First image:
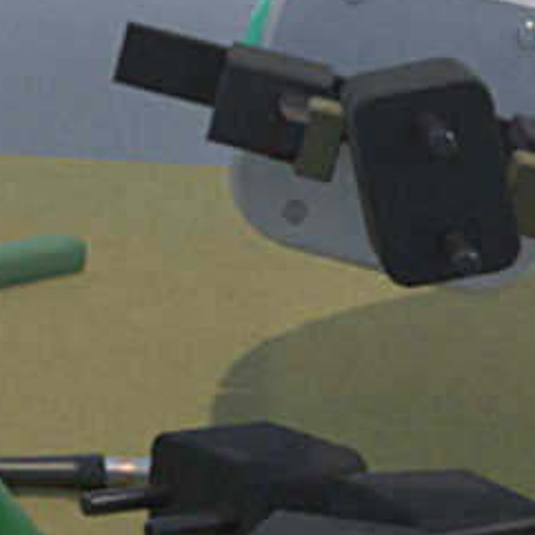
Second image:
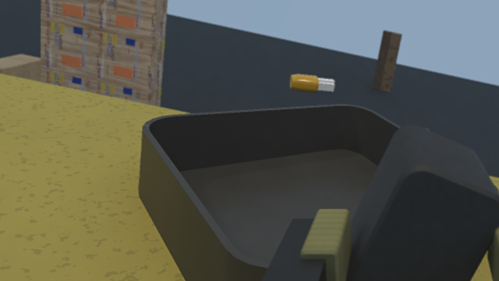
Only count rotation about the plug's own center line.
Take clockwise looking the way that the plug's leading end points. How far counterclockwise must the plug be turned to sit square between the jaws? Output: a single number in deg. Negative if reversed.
+26

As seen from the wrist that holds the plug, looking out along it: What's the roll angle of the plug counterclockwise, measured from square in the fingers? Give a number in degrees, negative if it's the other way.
-26

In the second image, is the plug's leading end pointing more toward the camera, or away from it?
away

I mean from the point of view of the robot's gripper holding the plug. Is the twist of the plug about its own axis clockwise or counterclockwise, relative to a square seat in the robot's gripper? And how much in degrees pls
clockwise, 26 degrees

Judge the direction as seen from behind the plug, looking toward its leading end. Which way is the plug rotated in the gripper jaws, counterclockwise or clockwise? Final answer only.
clockwise
